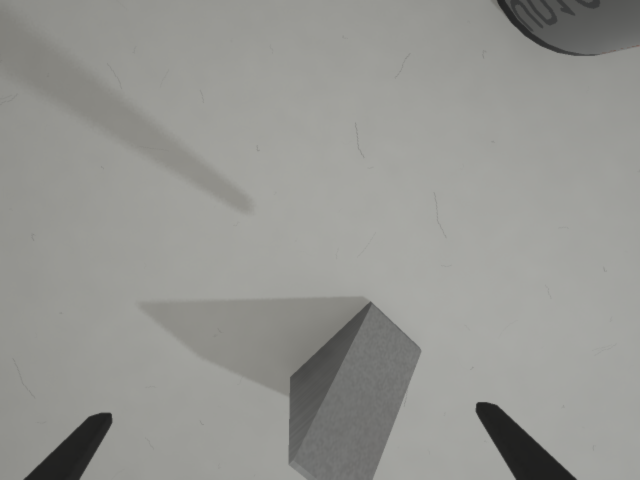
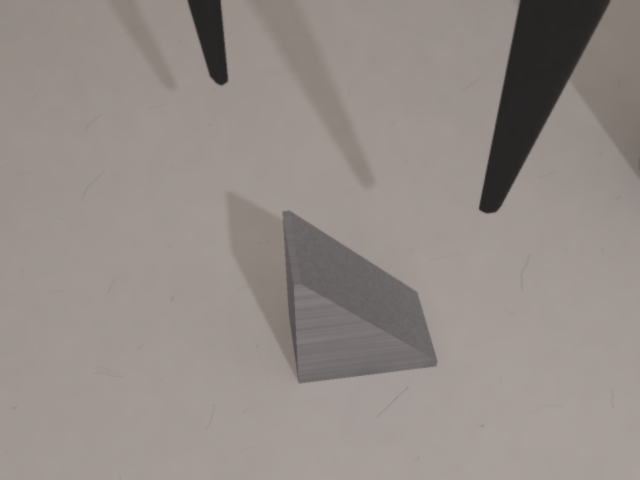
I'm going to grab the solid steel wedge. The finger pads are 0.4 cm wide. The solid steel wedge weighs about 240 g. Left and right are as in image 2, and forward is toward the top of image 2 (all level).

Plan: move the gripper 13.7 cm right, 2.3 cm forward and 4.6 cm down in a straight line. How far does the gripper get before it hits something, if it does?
All the way
